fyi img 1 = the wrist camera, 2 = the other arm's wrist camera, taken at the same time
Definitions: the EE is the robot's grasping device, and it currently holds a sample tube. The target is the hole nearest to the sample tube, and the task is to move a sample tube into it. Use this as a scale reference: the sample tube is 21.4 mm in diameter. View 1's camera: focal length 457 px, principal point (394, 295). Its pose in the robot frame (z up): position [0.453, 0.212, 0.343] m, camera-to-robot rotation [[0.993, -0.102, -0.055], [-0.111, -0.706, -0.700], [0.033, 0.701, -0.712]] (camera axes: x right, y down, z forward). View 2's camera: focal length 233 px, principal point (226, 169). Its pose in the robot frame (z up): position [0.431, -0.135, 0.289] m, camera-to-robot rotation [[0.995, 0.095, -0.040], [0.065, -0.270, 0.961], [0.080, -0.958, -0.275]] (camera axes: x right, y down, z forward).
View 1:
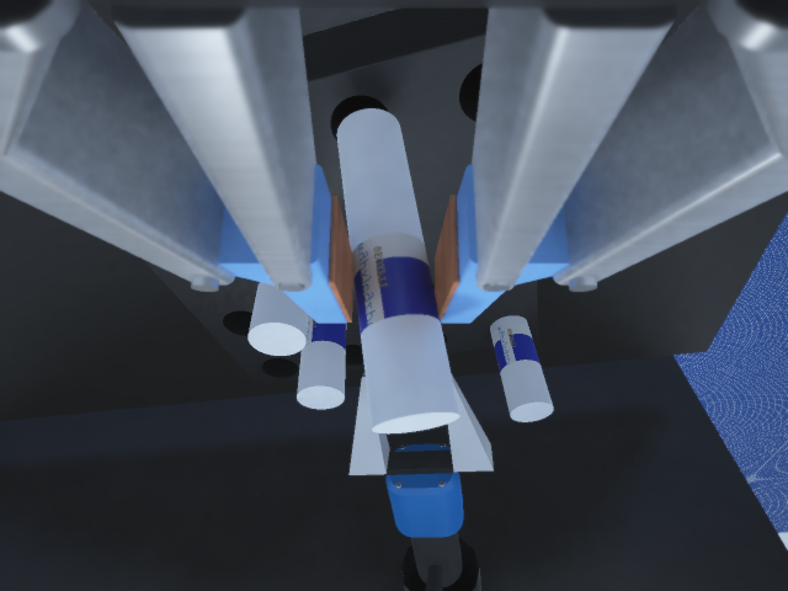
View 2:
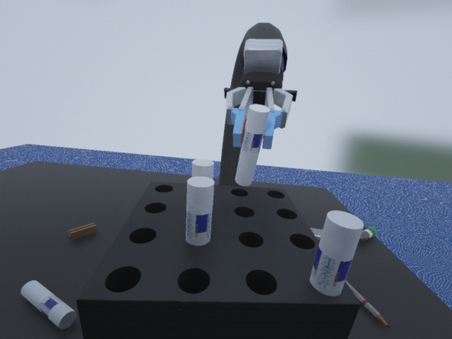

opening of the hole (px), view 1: (361, 125)
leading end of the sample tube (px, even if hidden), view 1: (368, 132)
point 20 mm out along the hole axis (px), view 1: (361, 155)
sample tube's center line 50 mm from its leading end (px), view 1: (389, 260)
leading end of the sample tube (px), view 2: (243, 181)
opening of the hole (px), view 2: (239, 192)
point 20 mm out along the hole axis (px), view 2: (241, 177)
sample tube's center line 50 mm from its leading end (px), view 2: (250, 147)
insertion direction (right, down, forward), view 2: [-0.08, 0.93, 0.35]
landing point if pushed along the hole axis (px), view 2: (242, 191)
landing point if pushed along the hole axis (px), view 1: (368, 112)
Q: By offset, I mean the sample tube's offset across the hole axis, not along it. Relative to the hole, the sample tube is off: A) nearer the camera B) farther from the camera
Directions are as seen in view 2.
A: B
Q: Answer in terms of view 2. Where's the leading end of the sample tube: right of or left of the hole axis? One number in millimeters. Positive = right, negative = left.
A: 3.0
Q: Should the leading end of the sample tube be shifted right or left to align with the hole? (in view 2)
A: left
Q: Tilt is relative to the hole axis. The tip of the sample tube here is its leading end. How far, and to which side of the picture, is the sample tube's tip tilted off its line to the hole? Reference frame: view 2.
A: 4.4° to the left
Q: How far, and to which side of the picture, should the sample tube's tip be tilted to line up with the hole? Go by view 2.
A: 4.4° to the right
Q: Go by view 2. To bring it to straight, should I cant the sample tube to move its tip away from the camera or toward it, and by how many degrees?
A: Tip toward the camera, 15.0°
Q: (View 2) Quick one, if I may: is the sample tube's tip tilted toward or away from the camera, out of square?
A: Away
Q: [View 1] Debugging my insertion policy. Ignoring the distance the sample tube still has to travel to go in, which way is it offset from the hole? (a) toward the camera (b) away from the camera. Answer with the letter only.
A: a
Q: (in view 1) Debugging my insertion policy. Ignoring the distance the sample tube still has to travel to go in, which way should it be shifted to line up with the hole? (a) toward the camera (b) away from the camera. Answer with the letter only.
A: b
